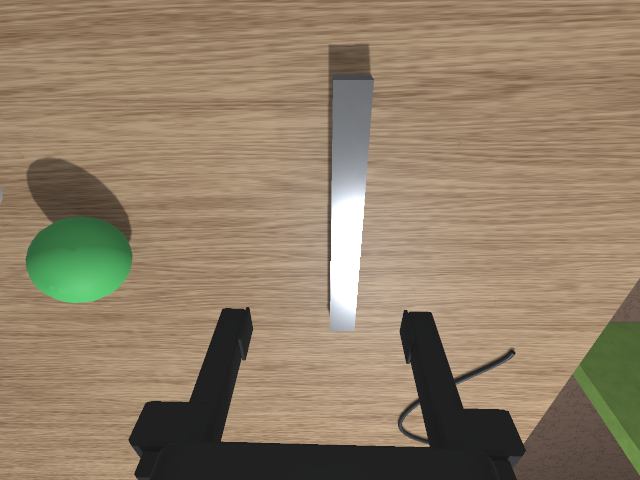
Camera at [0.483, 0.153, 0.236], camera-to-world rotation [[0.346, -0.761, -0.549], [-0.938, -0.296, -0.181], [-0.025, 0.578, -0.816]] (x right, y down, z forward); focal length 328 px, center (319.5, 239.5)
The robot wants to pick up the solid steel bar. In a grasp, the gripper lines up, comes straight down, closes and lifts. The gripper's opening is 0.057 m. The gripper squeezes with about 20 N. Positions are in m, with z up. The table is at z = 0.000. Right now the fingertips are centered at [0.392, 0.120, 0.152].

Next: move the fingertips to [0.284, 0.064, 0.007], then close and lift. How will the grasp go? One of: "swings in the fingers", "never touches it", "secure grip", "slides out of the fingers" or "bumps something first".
swings in the fingers
